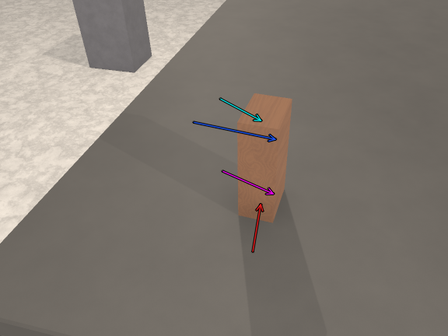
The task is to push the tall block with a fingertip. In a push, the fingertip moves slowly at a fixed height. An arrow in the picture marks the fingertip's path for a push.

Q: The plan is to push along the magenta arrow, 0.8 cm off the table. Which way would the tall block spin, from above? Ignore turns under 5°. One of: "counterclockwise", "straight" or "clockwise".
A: clockwise
